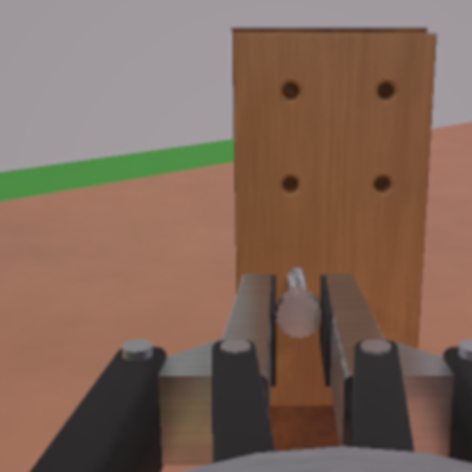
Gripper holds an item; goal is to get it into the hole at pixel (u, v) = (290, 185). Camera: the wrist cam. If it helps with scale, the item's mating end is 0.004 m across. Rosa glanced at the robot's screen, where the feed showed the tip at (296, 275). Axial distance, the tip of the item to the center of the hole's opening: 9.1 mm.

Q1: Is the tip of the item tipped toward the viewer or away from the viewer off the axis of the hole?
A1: away
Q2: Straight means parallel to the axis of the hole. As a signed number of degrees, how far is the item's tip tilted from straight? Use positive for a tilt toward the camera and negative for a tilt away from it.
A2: -2°
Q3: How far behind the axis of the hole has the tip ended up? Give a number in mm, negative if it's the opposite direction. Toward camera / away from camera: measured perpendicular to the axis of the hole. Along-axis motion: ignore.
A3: 20.2
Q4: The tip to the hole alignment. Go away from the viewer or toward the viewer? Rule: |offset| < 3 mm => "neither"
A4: toward
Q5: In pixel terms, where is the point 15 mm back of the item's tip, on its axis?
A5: (297, 296)
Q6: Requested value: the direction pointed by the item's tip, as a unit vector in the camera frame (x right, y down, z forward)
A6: [0.00, -0.25, 0.97]
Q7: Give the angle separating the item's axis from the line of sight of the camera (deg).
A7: 19
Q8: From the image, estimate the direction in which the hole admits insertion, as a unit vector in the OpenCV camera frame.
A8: [-0.01, -0.28, 0.96]
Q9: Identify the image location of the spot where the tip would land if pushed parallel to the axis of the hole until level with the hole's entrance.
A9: (294, 262)
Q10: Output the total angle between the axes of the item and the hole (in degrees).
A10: 2
